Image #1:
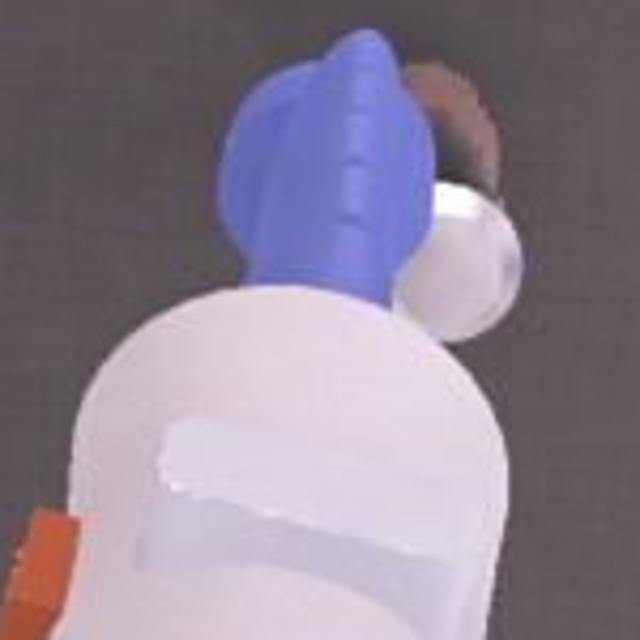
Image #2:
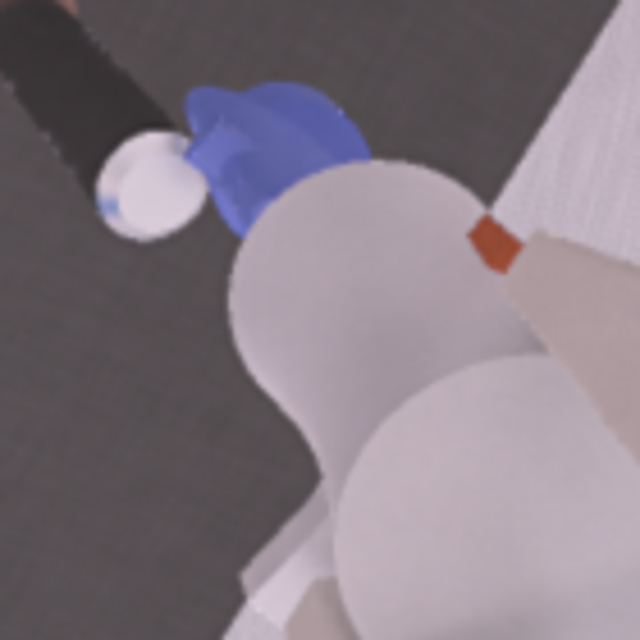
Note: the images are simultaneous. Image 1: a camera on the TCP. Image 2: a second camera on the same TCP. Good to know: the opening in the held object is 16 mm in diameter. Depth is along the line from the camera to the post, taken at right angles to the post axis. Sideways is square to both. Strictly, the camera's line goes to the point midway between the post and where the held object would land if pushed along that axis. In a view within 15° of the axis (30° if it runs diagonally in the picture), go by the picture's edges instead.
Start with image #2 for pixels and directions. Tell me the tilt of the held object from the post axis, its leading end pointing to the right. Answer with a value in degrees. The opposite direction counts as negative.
5
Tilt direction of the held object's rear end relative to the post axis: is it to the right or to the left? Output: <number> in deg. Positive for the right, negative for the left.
-5
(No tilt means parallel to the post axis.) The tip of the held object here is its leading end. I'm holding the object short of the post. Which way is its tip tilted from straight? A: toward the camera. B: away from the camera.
B
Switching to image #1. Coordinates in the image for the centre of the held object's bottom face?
(331, 155)
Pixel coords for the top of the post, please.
(443, 269)
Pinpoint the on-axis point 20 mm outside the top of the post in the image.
(453, 328)
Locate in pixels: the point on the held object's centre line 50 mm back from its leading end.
(282, 517)
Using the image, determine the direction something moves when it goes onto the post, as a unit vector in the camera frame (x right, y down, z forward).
[0.08, -0.03, 1.00]
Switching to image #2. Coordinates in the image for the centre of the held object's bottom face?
(278, 156)
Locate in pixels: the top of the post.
(159, 193)
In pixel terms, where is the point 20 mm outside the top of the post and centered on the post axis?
(224, 271)
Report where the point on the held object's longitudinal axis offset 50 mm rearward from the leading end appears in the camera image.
(383, 314)
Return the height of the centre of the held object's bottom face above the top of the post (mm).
2.7 mm
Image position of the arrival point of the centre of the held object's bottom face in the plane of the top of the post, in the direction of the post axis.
(269, 147)
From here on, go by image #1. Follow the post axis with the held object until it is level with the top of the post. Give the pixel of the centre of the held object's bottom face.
(332, 151)
